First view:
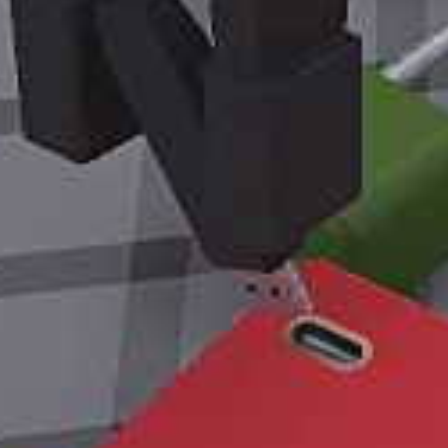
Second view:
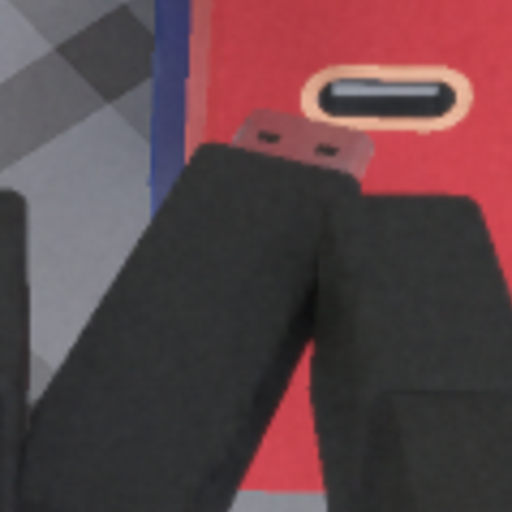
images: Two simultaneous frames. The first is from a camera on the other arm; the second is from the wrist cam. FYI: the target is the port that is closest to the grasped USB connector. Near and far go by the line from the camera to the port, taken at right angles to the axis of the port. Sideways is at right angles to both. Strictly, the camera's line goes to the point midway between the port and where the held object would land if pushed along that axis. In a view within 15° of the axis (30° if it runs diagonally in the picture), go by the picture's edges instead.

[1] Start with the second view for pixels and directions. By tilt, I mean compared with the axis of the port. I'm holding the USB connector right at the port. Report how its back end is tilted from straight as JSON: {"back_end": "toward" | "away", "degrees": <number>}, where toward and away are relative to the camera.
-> {"back_end": "toward", "degrees": 9}
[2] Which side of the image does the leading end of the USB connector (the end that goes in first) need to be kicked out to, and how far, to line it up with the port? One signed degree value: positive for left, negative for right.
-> 19°
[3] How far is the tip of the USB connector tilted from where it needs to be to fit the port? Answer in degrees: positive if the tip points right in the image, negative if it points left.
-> +19°
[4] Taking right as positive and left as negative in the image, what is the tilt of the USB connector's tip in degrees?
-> 19°
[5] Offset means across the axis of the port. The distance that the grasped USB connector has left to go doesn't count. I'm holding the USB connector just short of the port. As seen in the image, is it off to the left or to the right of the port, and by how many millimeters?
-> To the left, 5.0 mm
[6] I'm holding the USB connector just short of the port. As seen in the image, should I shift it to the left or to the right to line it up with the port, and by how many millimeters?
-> To the right, 5.0 mm
